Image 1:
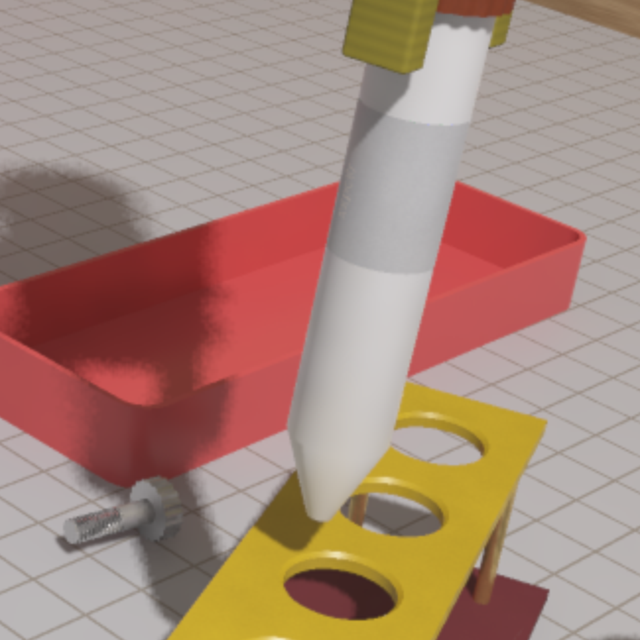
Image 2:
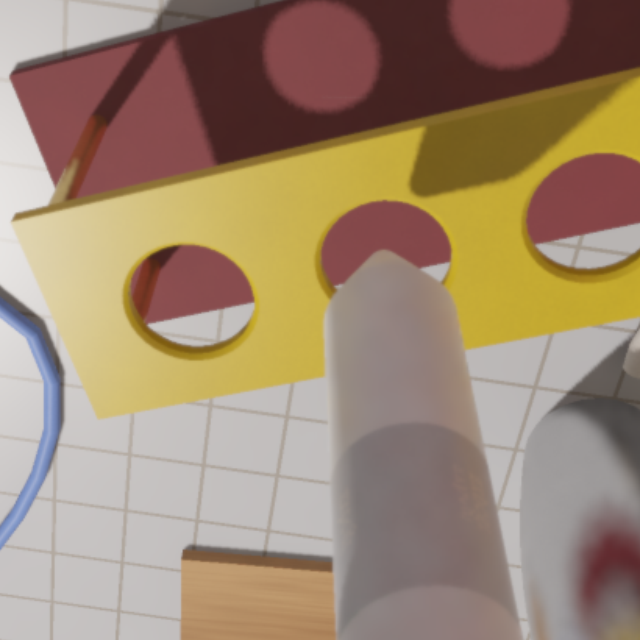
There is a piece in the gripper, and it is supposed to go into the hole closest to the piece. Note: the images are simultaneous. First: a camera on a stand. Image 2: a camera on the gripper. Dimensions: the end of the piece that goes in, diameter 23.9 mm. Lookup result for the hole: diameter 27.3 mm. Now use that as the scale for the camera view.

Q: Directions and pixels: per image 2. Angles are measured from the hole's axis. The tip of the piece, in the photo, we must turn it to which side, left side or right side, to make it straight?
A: right
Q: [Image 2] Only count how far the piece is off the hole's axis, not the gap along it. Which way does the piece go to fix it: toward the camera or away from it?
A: Away from the camera, 8.6 mm.
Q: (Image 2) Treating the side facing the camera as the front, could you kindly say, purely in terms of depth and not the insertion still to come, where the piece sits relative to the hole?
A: In front of it
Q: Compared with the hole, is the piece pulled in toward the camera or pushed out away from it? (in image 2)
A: Pulled in
